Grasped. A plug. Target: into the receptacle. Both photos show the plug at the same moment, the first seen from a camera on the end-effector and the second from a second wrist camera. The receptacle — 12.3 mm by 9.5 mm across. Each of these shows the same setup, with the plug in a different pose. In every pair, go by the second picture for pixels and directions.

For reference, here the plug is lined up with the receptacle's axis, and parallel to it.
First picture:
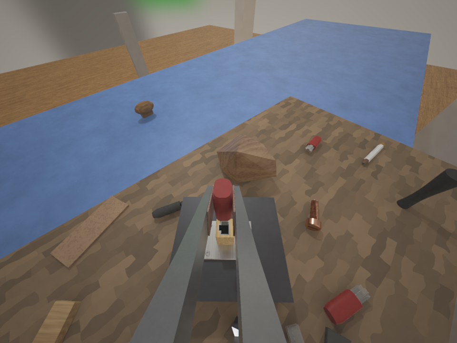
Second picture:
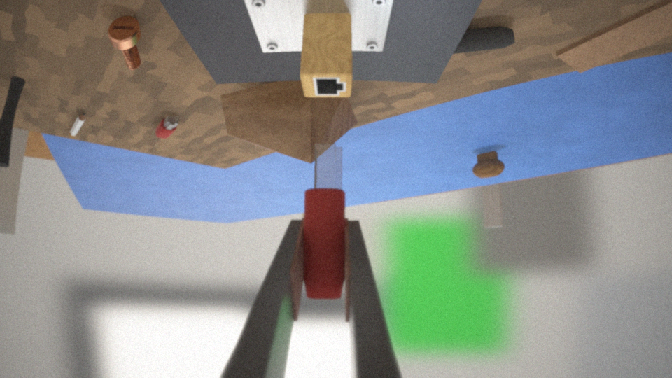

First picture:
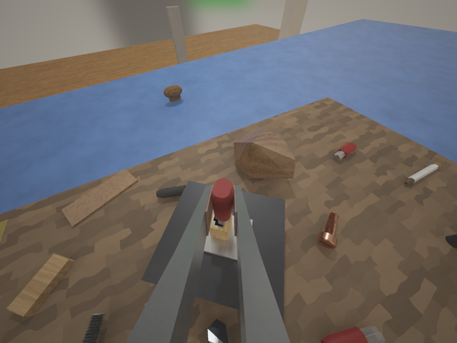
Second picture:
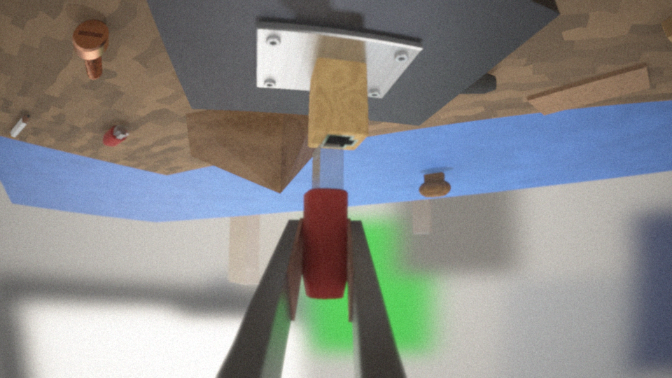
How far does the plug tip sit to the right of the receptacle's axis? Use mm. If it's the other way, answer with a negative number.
-3.6

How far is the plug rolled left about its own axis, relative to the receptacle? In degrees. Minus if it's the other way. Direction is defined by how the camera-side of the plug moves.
-5
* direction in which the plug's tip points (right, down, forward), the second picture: [0.01, -0.98, 0.18]

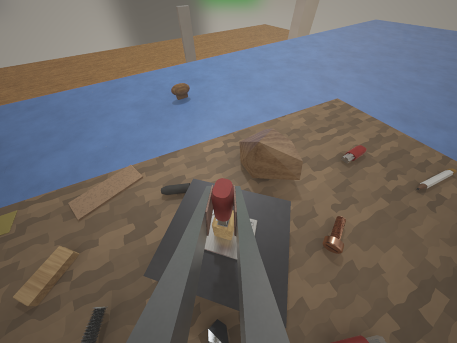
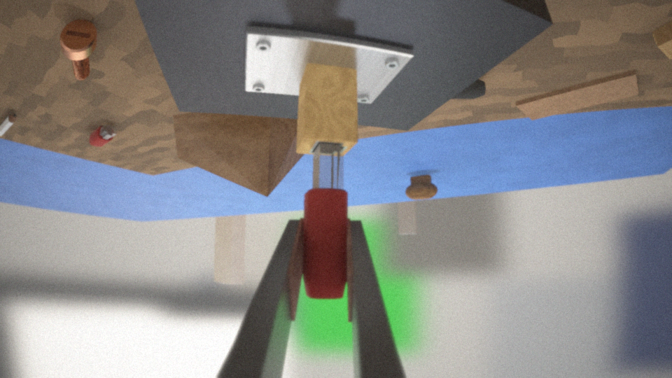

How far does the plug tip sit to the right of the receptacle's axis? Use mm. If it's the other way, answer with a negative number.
+0.2

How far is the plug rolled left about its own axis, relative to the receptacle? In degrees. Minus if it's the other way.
0
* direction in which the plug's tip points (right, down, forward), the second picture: [0.01, -0.98, 0.18]

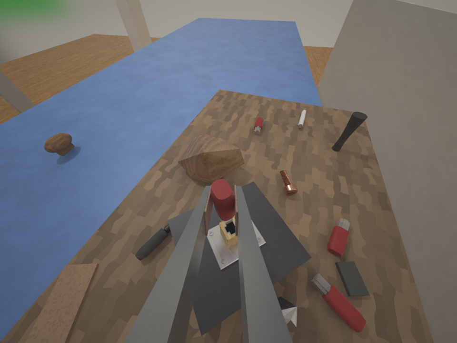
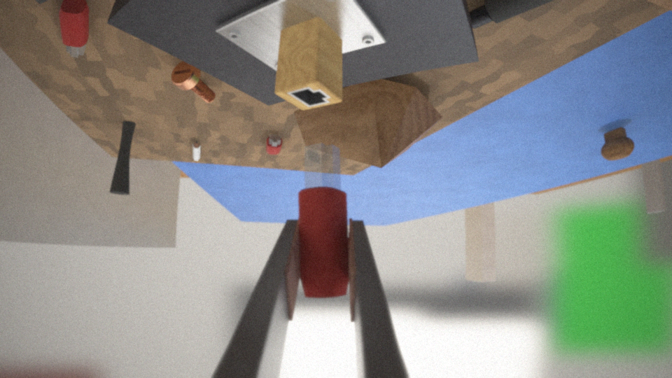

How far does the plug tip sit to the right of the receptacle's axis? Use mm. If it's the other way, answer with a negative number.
+5.0

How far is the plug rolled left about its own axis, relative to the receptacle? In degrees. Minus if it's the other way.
+1
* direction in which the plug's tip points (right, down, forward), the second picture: [-0.03, -0.98, 0.22]

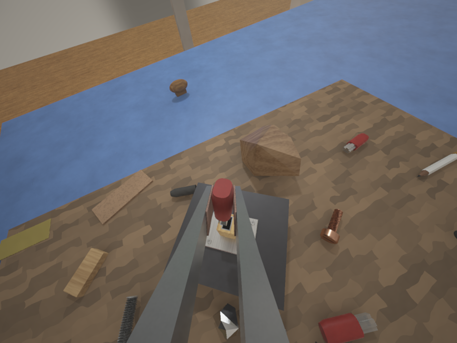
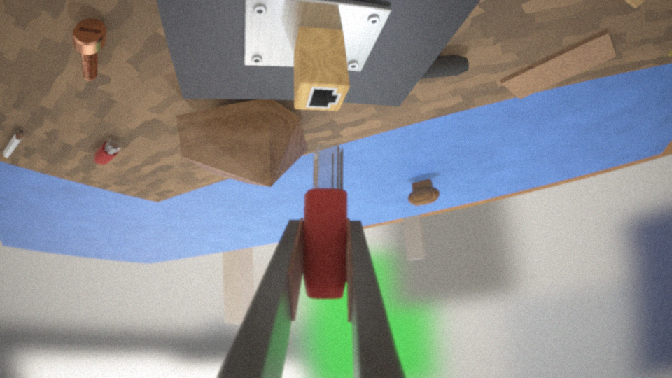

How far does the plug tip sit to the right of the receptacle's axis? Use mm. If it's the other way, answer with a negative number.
+0.6

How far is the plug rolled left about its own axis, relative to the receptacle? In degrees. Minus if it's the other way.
0
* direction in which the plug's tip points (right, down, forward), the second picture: [0.01, -0.98, 0.18]
